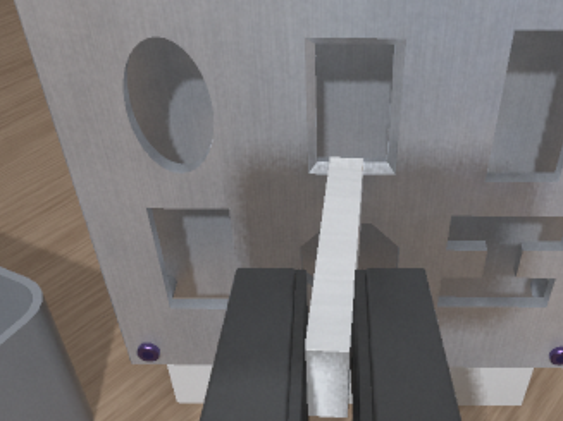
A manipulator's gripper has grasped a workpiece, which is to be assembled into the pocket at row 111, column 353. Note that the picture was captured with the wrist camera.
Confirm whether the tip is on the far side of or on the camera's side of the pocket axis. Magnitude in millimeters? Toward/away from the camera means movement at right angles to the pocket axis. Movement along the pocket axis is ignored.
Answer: Far side, 15 mm

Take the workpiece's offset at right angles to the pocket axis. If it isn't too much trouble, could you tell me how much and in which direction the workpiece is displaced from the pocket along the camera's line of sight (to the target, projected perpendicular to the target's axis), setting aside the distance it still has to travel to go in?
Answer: 15 mm away from the camera

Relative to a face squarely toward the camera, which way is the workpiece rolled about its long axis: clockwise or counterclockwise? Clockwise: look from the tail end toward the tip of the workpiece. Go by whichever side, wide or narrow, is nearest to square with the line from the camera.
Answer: Counterclockwise

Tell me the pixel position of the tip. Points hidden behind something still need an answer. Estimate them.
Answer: (346, 192)

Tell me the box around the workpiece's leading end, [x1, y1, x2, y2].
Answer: [330, 156, 363, 224]

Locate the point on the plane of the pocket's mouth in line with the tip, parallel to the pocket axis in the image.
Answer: (346, 187)

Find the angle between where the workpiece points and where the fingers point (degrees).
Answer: 4°

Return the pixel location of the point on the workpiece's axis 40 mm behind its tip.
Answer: (331, 345)

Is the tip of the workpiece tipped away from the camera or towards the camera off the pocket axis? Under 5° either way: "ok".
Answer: ok

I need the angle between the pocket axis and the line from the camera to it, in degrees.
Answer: 27°

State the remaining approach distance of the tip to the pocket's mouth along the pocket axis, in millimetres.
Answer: 2 mm

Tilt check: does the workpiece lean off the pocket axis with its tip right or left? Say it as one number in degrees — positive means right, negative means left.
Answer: 3

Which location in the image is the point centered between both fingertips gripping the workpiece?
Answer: (330, 324)

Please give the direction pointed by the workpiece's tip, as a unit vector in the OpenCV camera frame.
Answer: [0.07, -0.74, 0.67]
